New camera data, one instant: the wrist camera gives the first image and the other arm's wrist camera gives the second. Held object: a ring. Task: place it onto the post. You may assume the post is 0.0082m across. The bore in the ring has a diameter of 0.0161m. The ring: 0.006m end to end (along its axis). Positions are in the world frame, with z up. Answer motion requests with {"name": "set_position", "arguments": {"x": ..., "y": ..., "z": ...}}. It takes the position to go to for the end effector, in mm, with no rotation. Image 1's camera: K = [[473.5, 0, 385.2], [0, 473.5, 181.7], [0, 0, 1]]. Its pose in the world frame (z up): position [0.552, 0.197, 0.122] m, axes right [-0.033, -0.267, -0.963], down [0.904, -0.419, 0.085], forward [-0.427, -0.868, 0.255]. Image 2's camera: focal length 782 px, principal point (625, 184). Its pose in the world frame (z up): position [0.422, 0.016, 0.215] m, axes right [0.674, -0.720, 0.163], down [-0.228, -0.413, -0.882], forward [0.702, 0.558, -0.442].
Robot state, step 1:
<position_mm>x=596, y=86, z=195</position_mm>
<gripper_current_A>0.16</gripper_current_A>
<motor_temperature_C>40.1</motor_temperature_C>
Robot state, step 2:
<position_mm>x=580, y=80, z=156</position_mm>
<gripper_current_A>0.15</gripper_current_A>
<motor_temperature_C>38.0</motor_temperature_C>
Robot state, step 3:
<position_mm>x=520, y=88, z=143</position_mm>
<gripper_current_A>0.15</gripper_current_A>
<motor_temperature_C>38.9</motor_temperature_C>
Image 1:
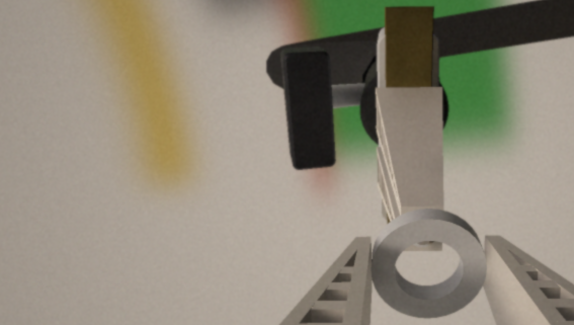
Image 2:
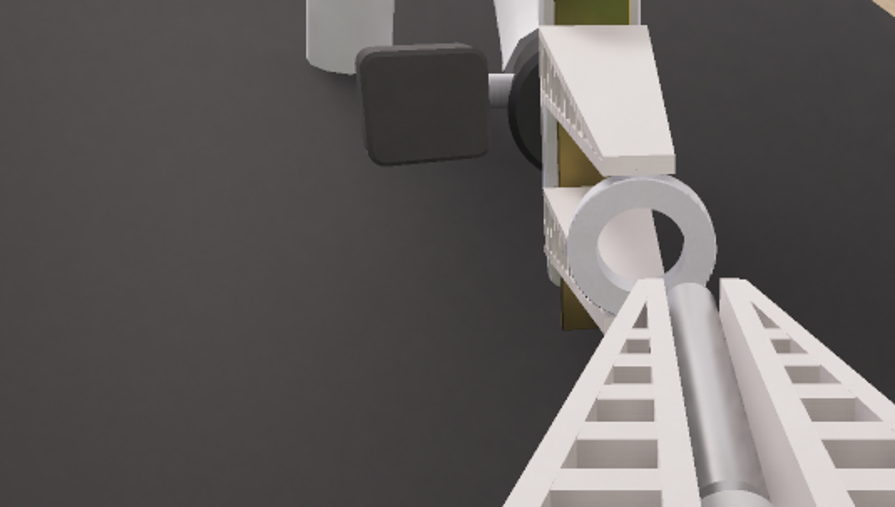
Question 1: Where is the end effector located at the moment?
x=520, y=88, z=143
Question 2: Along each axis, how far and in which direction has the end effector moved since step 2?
x=-60, y=8, z=-13
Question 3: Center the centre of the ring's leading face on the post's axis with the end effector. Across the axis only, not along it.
{"name": "set_position", "arguments": {"x": 524, "y": 83, "z": 143}}
